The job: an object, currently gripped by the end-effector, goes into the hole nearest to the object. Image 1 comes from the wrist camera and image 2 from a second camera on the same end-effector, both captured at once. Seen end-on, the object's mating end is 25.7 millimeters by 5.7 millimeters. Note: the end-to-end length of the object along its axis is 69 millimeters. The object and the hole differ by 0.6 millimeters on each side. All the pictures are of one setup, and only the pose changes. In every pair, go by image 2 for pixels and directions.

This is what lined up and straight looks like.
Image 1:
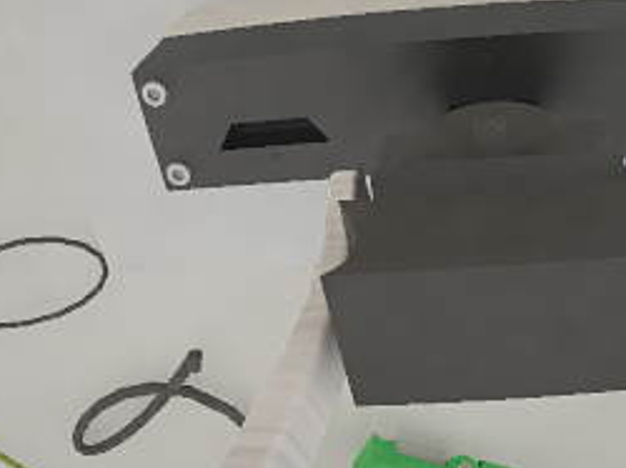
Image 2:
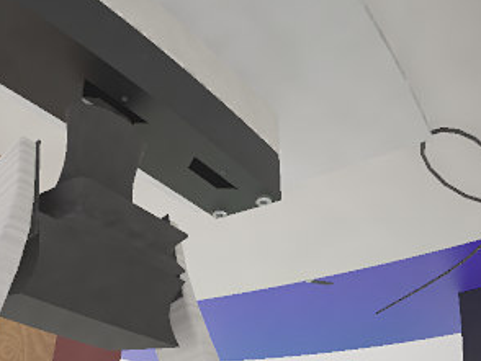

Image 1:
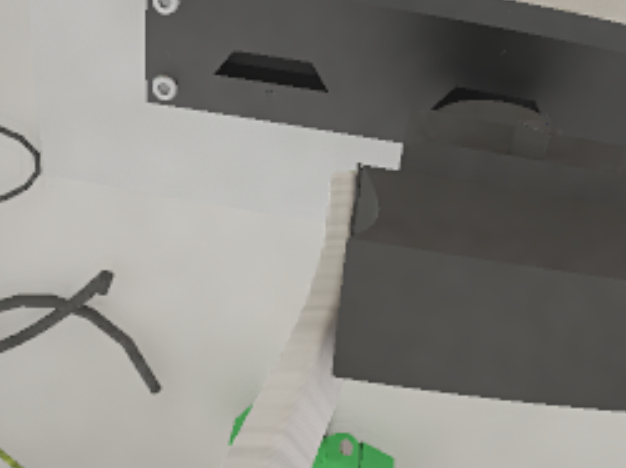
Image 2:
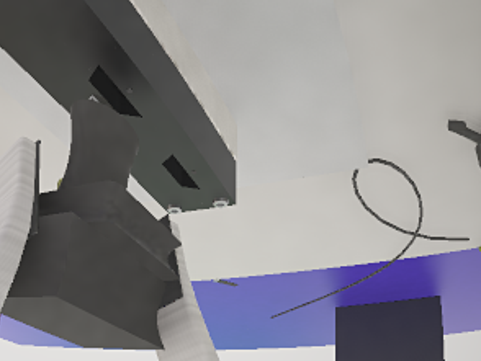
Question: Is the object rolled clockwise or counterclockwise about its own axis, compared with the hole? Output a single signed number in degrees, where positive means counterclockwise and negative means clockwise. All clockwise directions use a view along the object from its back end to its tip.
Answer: 0
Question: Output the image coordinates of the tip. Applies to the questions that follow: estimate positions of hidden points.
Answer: x=109, y=108

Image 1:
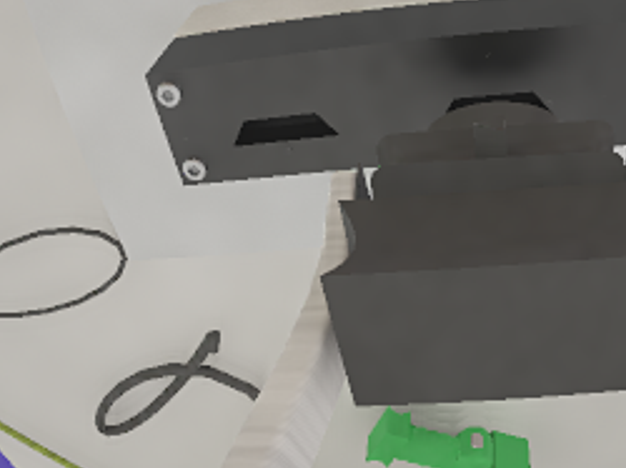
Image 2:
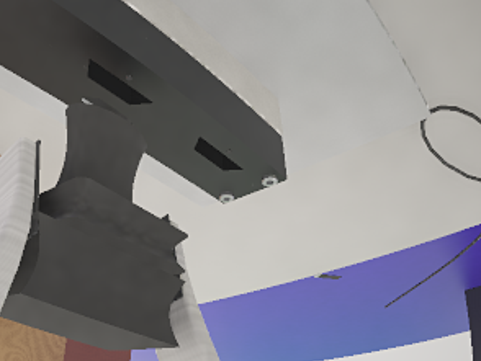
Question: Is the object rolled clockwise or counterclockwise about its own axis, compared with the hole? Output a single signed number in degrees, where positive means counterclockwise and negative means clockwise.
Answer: -1
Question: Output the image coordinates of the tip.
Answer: x=110, y=109

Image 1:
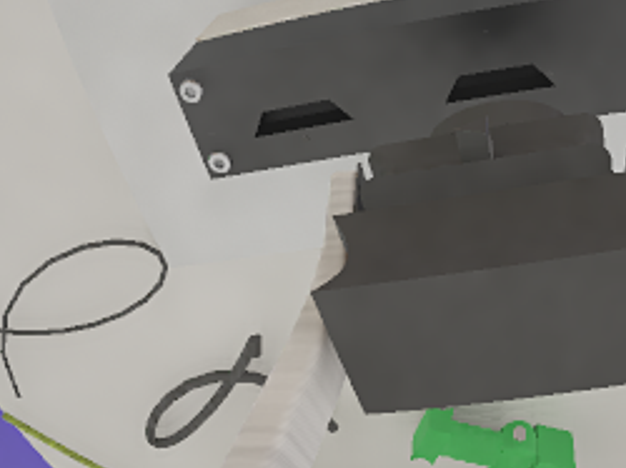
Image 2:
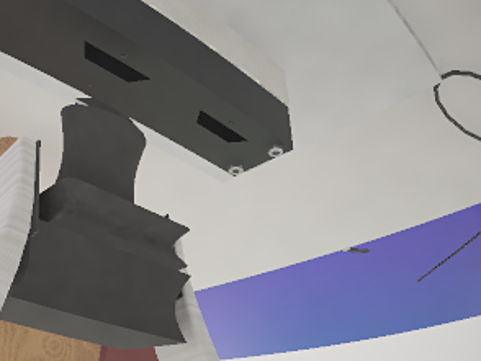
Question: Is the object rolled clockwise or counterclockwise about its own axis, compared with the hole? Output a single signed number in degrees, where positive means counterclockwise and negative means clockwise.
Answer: 0
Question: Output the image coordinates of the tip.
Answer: x=107, y=108
